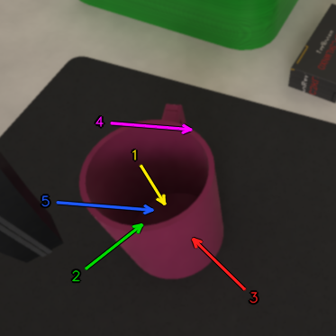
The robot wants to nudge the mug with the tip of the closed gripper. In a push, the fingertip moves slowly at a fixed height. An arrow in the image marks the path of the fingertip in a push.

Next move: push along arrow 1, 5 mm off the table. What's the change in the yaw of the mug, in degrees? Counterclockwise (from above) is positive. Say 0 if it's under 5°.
0
